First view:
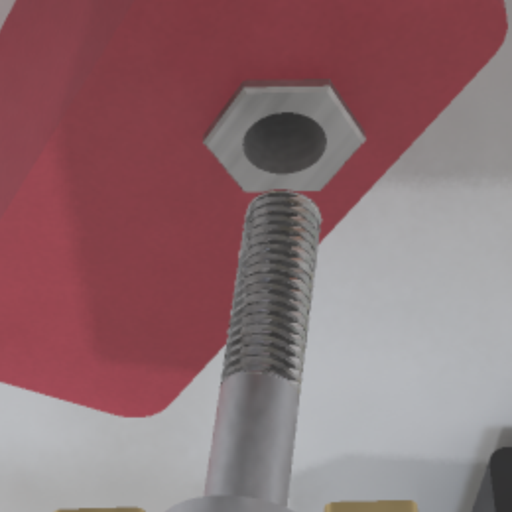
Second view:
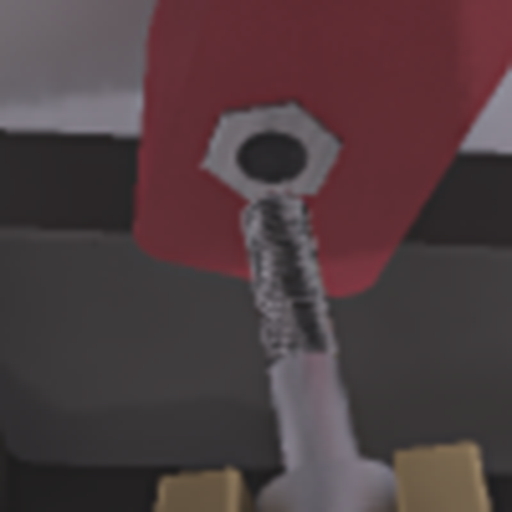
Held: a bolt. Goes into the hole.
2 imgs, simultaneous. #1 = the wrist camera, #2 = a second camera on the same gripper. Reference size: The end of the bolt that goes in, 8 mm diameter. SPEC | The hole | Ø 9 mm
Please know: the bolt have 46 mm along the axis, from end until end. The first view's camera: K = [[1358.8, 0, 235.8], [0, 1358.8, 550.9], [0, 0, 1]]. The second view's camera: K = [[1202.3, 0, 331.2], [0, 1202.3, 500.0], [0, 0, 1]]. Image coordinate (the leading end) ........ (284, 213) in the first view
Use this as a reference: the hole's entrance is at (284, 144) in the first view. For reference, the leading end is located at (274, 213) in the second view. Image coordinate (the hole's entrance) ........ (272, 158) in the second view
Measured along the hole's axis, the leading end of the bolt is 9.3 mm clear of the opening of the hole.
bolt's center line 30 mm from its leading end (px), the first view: (251, 455)
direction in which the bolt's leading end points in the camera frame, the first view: [0.12, -0.87, 0.47]
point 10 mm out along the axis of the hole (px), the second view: (272, 221)
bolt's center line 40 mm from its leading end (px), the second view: (330, 505)
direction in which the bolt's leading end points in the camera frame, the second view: [-0.17, -0.87, 0.47]
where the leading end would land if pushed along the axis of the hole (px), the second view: (274, 154)
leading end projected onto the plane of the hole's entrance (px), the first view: (280, 147)

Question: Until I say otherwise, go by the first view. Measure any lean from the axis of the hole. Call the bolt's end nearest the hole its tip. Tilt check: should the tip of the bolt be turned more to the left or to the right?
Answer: left

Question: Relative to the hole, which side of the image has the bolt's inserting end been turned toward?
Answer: Right

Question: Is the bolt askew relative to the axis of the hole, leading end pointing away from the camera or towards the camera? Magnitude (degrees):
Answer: away, 1°

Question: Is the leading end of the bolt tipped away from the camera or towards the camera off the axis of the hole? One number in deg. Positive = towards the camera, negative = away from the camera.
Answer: -1

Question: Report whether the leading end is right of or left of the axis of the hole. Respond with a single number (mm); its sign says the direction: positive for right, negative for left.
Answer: 0

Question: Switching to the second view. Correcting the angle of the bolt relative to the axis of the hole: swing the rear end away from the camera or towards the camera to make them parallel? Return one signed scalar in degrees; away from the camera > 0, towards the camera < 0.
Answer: +1
